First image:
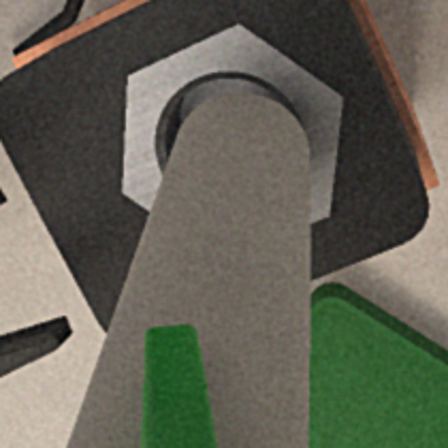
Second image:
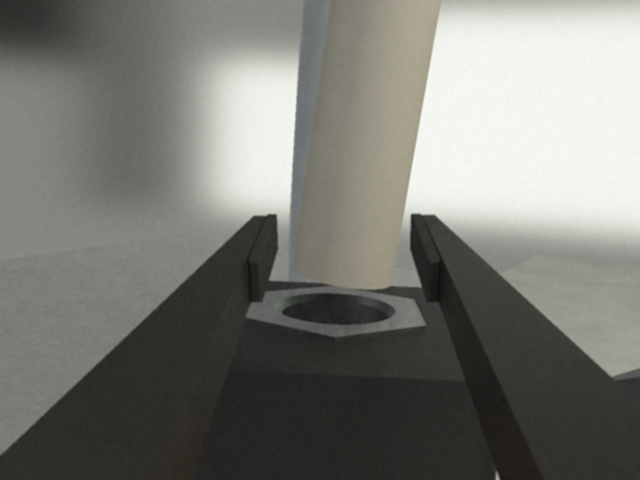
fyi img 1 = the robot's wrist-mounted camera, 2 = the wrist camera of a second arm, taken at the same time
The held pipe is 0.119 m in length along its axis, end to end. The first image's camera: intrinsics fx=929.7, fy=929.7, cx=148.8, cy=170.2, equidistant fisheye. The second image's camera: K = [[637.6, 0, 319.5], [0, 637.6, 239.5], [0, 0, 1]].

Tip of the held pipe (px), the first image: (241, 157)
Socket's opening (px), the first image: (229, 146)
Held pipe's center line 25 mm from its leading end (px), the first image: (233, 206)
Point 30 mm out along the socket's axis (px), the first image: (212, 187)
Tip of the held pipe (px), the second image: (341, 274)
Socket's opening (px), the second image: (335, 307)
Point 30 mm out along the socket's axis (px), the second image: (339, 203)
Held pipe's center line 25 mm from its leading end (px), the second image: (355, 190)
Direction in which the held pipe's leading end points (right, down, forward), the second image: [-0.15, 0.97, 0.17]
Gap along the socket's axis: 8.9 mm
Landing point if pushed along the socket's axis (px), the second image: (339, 304)
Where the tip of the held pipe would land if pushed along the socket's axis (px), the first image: (245, 146)

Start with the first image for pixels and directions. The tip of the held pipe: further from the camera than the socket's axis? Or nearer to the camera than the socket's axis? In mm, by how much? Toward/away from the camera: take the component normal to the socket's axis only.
1.4 mm nearer

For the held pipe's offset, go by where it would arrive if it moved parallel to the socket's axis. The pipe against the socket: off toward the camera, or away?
toward the camera

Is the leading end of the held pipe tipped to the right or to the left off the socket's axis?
Left

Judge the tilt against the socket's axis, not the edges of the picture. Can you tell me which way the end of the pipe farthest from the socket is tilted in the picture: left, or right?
Right

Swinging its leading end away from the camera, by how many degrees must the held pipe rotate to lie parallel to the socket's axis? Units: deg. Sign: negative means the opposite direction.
+5

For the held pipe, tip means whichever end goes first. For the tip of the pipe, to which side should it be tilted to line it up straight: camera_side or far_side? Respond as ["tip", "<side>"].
["tip", "far_side"]

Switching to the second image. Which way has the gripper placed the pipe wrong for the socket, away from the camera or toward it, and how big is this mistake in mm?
Away from the camera, 3.4 mm.

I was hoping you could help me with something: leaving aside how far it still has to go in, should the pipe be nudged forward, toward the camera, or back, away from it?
forward
